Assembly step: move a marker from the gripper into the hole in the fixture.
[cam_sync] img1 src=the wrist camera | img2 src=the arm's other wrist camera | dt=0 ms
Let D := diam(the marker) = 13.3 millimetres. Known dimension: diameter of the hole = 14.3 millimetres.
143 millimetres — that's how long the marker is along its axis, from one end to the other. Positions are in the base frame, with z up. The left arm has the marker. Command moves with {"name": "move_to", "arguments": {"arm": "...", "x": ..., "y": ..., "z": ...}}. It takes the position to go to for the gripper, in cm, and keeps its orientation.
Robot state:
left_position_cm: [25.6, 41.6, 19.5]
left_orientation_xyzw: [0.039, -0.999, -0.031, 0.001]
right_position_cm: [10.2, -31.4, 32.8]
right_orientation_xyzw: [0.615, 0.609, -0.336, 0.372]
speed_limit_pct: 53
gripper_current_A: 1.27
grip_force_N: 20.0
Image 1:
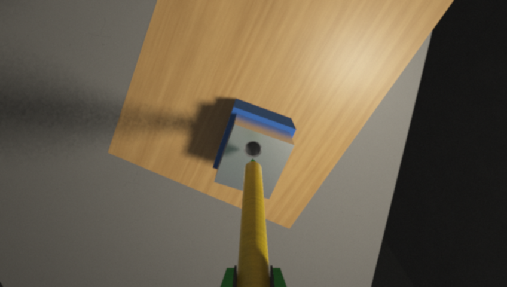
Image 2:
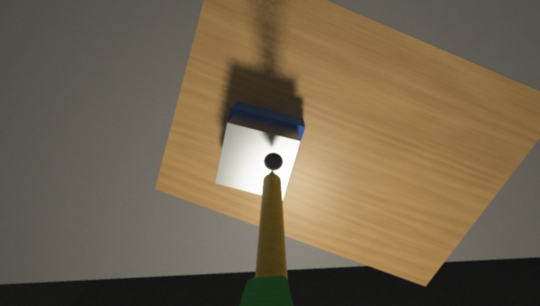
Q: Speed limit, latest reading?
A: 53%
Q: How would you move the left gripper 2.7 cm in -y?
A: {"name": "move_to", "arguments": {"arm": "left", "x": 25.6, "y": 38.9, "z": 19.5}}
